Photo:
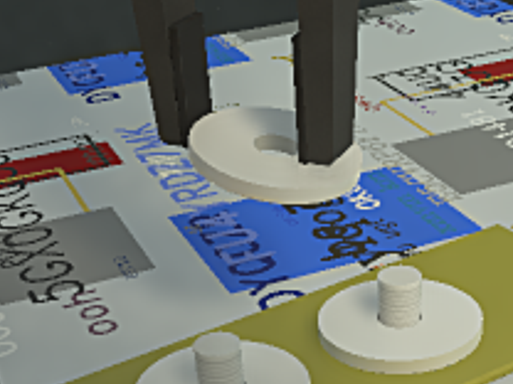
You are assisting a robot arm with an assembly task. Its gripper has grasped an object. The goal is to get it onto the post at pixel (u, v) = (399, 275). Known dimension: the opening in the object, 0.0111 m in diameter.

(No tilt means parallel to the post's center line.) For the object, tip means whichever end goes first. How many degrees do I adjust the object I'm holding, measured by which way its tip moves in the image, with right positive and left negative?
11°
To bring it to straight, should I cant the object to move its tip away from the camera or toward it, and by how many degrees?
Tip toward the camera, 4°
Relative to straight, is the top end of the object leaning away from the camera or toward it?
It leans 4 degrees toward the camera.
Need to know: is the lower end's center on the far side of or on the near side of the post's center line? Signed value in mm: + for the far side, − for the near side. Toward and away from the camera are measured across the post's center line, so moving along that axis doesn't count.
+7.8
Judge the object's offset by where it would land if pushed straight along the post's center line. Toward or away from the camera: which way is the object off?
Away from the camera
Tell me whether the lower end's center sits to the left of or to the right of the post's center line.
left
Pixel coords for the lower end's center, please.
(274, 161)
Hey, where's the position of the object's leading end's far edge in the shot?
(277, 124)
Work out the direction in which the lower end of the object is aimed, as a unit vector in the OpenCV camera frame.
[-0.14, 0.75, 0.64]
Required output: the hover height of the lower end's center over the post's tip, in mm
27.4 mm
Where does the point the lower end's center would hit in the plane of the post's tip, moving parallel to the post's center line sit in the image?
(281, 265)
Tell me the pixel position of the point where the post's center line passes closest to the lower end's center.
(399, 168)
